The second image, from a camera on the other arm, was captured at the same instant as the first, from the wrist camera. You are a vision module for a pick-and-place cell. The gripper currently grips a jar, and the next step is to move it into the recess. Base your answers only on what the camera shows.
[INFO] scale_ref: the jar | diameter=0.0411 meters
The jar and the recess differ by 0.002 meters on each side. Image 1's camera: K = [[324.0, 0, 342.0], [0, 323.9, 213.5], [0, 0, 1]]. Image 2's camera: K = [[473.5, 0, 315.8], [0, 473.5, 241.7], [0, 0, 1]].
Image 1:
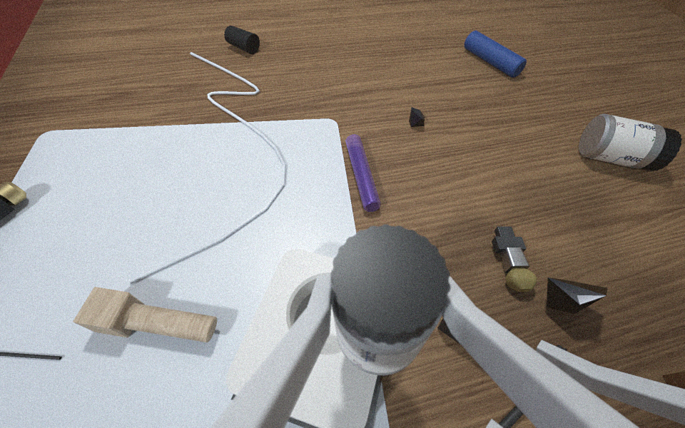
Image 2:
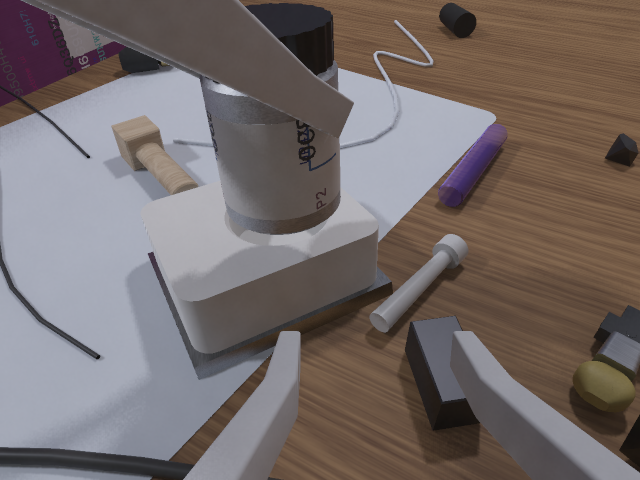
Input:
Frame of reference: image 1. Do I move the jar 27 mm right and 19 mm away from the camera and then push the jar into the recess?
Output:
Not yet. That move goes the wrong way. Move the jar 27 mm left and 19 mm away from the camera. Then guide it straight in.
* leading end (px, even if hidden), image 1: x=378, y=329
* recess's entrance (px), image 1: x=327, y=310
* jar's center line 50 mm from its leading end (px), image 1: x=386, y=288
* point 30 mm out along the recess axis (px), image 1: x=323, y=290
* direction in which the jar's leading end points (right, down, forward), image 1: [0.03, 0.59, 0.81]
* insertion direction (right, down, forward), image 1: [0.03, 0.59, 0.81]
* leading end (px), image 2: x=283, y=203
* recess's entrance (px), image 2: x=278, y=211
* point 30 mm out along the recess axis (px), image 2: x=271, y=151
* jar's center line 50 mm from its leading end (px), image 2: x=268, y=63
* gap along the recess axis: 26 mm
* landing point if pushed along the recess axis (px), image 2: x=289, y=257
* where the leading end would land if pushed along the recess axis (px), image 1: x=375, y=343
